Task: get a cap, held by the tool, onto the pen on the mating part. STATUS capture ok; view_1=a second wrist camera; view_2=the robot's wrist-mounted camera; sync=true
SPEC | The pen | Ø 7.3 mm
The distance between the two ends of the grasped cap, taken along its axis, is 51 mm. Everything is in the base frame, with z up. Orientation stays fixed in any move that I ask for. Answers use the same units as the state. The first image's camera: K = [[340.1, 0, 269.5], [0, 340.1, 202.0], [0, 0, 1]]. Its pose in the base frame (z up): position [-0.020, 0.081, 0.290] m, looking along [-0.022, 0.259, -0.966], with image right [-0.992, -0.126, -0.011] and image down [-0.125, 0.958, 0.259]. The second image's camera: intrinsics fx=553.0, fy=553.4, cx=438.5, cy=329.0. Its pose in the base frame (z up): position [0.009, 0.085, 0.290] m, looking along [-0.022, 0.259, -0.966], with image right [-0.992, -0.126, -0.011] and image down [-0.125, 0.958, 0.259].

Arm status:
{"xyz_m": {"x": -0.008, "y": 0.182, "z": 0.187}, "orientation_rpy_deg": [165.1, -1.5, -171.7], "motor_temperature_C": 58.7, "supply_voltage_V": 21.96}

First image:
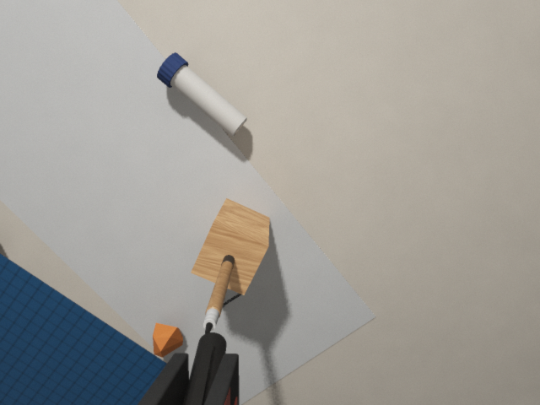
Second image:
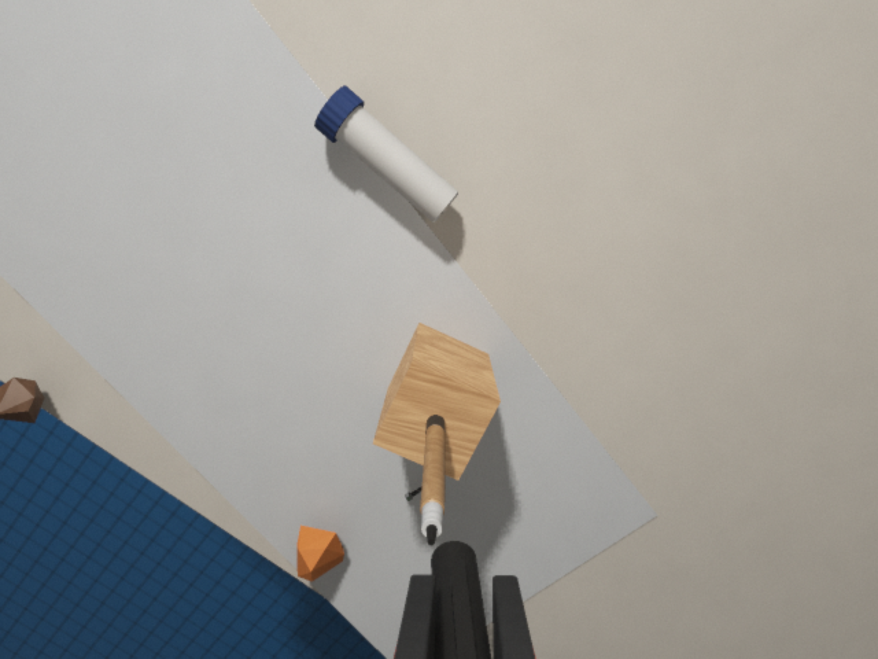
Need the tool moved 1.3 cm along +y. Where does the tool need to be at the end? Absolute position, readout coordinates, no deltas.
{"x": -0.008, "y": 0.195, "z": 0.187}
